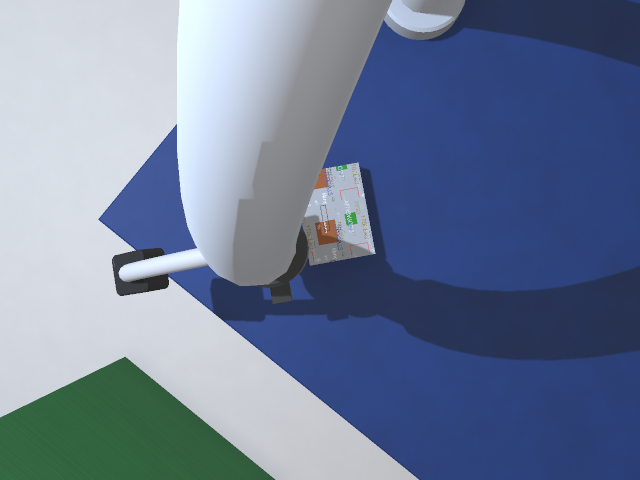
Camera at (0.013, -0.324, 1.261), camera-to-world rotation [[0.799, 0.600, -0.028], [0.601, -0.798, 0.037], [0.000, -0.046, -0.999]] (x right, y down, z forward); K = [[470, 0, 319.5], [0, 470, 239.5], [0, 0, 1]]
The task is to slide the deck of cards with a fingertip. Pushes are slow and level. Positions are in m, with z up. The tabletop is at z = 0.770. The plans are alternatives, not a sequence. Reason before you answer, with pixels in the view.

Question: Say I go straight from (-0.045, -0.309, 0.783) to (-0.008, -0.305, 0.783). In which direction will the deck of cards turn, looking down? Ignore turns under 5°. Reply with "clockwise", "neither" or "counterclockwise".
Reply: Center of mass: (334, 214)
Path: (283, 216) to (314, 234)
Looking along the push, its line passes 0.028 m right of the center of mass.
Pushing on the right turns it counterclockwise.
Answer: counterclockwise

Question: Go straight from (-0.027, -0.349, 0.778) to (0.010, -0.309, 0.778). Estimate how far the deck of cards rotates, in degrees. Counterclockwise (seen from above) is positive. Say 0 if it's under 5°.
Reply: Center of mass: (334, 214)
Path: (274, 257) to (326, 248)
Looking along the push, its line passes 0.033 m right of the center of mass.
Pushing on the right turns it counterclockwise.
Answer: 18

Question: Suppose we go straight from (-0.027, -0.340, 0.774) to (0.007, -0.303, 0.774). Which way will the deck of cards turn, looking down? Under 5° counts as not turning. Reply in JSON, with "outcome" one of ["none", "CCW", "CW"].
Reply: Center of mass: (334, 214)
Path: (280, 251) to (327, 242)
Looking along the push, its line passes 0.027 m right of the center of mass.
Pushing on the right turns it counterclockwise.
Answer: {"outcome": "CCW"}
